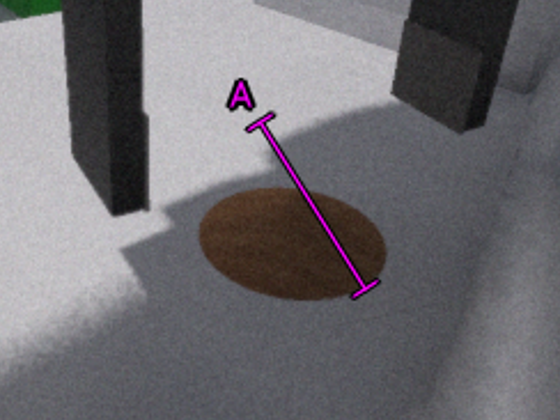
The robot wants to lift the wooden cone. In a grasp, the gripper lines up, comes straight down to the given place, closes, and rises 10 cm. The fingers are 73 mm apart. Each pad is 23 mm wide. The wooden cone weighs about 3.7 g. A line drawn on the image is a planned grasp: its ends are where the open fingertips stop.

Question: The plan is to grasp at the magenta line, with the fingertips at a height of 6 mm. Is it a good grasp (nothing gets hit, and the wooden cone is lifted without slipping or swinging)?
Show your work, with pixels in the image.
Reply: Open fingertips: (260, 122) and (365, 288)
Way in: clear.
The fingers overlap it by 5 mm from their tips.
They meet a corner or a slope.
That's too steep for friction to hold.
Answer: No
